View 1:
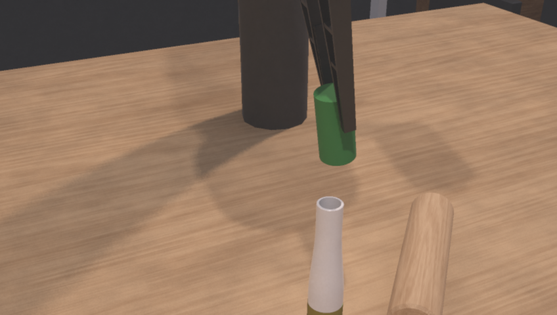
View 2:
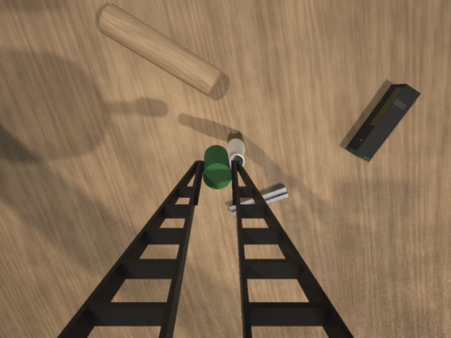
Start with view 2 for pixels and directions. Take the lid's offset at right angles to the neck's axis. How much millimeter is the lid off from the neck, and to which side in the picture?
14.1 mm to the left

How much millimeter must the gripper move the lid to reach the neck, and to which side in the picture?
14.1 mm to the right

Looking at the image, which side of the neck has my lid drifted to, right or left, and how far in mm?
Left, 14.1 mm

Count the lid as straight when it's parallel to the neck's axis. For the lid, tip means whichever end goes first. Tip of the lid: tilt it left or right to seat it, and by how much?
Right by 5°

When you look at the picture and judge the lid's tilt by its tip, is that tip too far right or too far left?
The tip is too far left.

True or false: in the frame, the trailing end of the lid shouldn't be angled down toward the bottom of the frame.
True

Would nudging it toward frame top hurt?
Yes

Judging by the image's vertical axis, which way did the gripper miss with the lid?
Up

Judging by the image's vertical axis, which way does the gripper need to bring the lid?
Down
